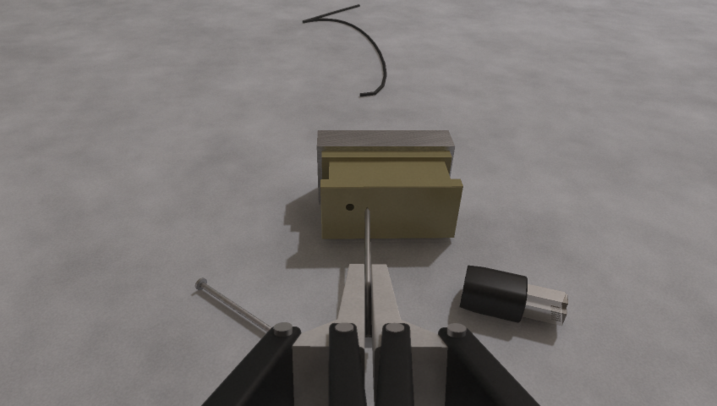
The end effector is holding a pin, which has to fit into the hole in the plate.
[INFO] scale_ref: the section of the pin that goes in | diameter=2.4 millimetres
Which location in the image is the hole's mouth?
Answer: (350, 207)
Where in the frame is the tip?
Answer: (367, 207)
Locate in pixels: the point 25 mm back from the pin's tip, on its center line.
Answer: (367, 244)
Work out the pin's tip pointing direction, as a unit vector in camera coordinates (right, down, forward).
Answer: [0.01, -0.57, 0.82]
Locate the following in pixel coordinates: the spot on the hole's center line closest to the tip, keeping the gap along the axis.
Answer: (350, 210)
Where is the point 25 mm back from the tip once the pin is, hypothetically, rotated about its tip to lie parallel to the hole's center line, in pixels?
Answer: (370, 244)
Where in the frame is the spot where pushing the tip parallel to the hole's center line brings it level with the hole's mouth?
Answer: (367, 204)
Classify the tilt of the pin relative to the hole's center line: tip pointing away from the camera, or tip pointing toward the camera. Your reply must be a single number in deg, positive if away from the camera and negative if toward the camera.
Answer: 1
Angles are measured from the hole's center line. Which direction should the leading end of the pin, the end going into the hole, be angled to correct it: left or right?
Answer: left
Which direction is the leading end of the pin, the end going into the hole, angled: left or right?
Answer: right
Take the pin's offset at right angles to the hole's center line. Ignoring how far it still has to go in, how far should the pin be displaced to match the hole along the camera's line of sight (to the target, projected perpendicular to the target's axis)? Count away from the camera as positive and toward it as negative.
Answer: +1 mm
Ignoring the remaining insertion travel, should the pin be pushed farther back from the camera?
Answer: Yes.
